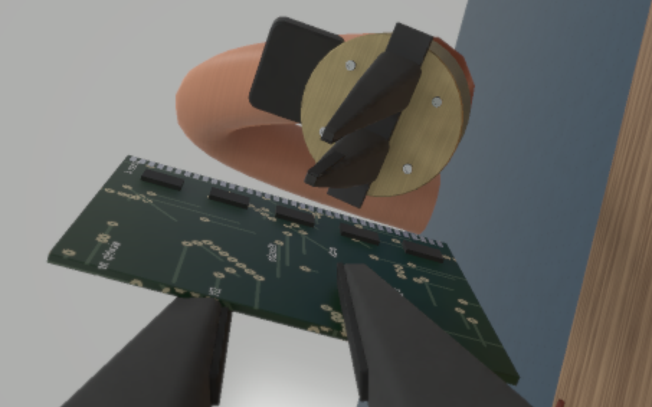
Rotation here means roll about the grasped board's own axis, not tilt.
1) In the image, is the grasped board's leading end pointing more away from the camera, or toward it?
away
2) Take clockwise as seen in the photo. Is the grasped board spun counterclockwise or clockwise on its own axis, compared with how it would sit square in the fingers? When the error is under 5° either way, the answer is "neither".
clockwise
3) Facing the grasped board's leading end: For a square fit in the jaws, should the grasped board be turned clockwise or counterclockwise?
clockwise
